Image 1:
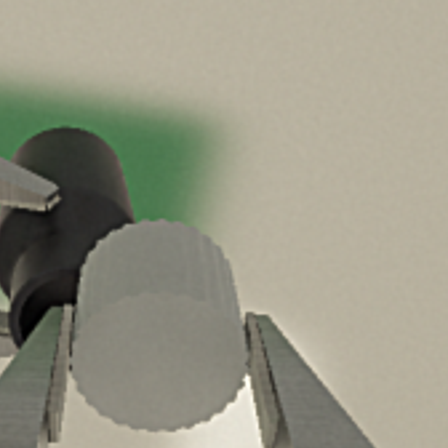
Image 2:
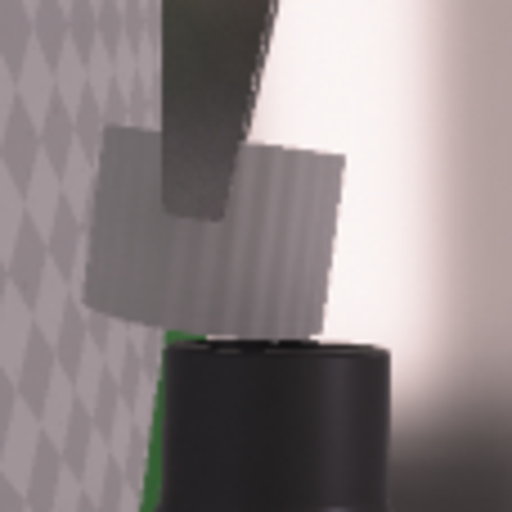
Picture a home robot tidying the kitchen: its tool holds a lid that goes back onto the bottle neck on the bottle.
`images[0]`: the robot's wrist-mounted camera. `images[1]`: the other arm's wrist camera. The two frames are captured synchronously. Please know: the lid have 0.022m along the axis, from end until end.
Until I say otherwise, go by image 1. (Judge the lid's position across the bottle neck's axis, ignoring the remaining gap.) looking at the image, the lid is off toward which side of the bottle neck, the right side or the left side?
the right side
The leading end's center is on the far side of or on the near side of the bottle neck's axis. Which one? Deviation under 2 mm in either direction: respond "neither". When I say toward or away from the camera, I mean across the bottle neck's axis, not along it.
near side
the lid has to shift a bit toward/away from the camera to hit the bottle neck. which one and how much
away, 6.7 mm
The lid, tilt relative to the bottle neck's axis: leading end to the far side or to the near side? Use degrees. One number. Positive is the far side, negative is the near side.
-5
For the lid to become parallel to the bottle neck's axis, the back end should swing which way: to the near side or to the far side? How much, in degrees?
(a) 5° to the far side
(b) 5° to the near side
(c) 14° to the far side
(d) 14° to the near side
b
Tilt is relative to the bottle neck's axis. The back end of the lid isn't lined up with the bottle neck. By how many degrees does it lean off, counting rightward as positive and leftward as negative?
-7°
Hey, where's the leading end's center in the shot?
[156, 285]
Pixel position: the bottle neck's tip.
[69, 321]
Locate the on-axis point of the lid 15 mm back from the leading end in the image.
[158, 336]
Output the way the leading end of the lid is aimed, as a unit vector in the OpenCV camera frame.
[0.03, -0.39, 0.92]
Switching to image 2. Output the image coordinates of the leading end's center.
[202, 314]
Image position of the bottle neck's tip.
[276, 345]
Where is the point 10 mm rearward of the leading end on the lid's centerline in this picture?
[212, 235]
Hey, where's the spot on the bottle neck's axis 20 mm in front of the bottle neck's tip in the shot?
[279, 165]
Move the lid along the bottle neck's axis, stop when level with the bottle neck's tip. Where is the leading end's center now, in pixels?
[201, 334]
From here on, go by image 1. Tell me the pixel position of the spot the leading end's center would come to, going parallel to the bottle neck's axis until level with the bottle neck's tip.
[154, 278]
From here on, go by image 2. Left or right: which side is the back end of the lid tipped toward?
Right
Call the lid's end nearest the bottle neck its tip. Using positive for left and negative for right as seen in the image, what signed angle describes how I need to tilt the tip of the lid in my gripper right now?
-6°
